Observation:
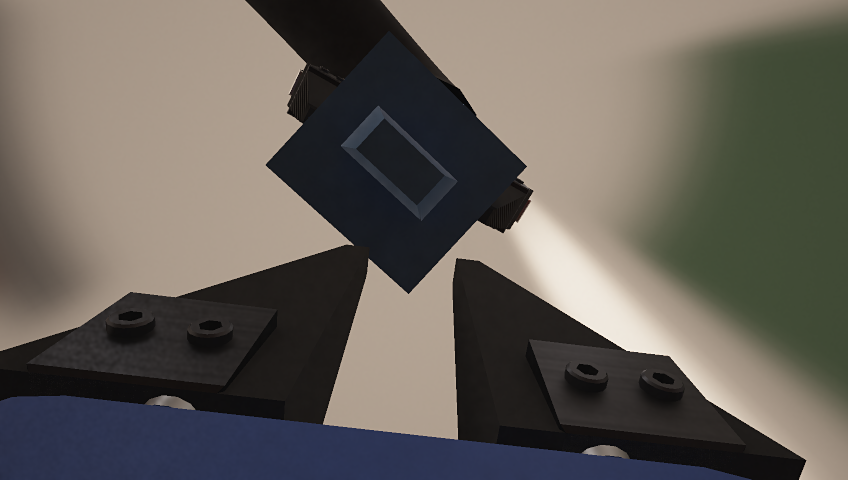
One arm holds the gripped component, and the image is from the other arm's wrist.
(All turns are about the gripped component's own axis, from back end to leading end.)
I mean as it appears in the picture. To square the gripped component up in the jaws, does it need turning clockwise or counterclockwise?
counterclockwise
